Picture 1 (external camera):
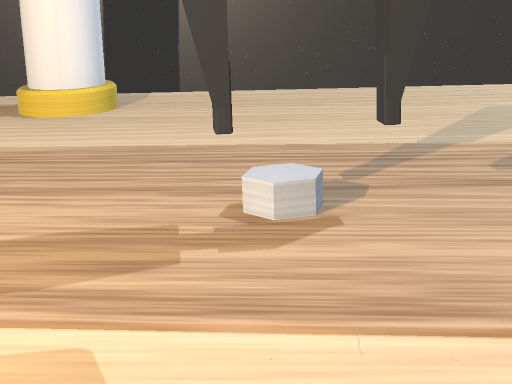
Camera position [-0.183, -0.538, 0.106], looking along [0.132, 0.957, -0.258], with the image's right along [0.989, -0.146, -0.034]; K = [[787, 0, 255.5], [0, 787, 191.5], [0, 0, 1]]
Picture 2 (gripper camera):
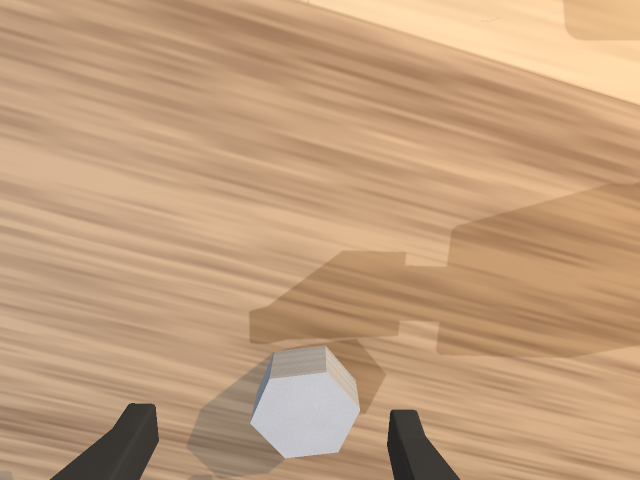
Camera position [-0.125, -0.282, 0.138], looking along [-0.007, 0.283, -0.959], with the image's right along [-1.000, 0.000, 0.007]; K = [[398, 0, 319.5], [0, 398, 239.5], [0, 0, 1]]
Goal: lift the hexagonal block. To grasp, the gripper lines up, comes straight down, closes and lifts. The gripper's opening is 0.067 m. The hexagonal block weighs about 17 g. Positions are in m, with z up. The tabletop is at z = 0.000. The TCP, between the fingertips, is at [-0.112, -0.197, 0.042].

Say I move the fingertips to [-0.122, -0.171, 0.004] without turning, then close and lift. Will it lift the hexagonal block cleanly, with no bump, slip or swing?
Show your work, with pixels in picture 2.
Open fingertips: [227, 408] and [394, 412]
Their height above the table: 0.004 m
Way in: clear.
The fingers overlap it by 0.014 m from their tips.
Width at the pads: 0.037 m
Once gripped, the pads press on it about 10° from head-on.
Weight: about 17 g
Center of mass: [305, 400], 0.008 m horizontally from the middle of where it's gripped
The pads can hold that.
Answer: Yes
